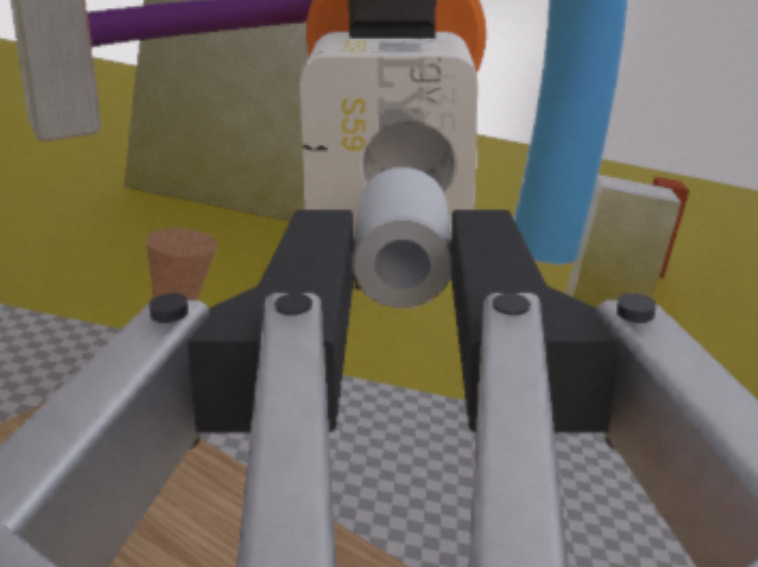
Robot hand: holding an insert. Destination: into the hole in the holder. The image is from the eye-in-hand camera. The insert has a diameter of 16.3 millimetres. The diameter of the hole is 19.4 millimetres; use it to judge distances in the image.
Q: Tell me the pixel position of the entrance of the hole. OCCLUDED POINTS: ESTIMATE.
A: (408, 167)

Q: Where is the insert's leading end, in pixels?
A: (402, 209)

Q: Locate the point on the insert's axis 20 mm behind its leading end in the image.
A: (402, 258)

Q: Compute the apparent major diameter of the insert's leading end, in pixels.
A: 89 px

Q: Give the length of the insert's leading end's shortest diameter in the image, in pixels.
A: 81 px

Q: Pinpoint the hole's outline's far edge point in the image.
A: (409, 209)

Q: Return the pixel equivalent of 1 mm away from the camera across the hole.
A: 4.5

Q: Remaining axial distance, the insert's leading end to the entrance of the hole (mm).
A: 22 mm

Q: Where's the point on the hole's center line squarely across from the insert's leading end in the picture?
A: (409, 209)

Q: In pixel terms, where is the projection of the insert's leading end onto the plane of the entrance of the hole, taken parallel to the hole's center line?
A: (402, 166)

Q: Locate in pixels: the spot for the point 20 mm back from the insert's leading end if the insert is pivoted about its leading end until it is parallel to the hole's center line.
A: (402, 259)

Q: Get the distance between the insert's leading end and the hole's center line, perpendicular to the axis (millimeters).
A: 1 mm
